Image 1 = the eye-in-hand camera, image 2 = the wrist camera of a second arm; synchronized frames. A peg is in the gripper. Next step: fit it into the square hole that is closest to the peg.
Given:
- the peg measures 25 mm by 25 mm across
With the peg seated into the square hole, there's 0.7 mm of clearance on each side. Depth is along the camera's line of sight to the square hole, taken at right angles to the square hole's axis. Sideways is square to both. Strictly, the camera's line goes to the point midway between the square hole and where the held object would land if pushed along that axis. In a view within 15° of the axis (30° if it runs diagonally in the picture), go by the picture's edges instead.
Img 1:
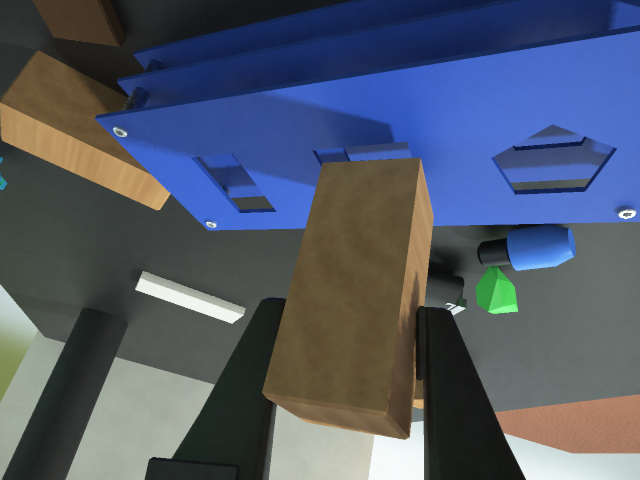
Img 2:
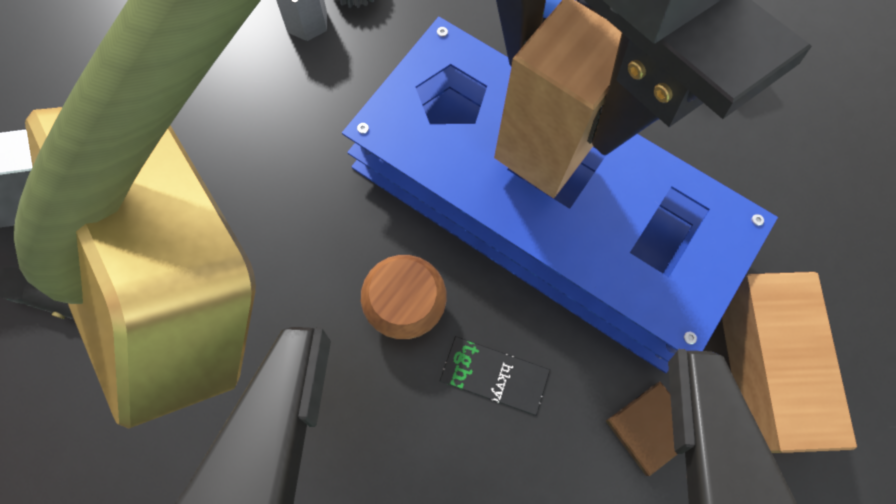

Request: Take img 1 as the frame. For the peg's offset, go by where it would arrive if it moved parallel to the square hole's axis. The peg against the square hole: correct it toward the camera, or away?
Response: away
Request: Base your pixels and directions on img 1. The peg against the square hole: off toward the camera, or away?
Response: toward the camera
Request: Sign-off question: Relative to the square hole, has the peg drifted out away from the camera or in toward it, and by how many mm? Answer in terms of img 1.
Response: In toward the camera, 5.3 mm
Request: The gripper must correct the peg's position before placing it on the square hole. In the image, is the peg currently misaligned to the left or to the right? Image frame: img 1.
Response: To the right
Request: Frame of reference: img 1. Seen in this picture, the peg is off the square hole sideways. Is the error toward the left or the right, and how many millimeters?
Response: Toward the right, 3.3 mm
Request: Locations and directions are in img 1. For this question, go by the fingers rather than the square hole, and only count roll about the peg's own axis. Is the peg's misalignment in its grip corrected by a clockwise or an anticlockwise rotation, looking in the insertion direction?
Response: Clockwise
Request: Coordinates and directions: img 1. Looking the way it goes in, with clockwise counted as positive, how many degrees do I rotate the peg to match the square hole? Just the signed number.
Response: -2
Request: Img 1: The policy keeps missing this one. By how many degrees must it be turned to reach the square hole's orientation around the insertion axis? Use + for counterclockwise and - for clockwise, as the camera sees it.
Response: 2°
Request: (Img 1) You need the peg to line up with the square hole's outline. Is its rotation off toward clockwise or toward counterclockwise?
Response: It's off toward clockwise.
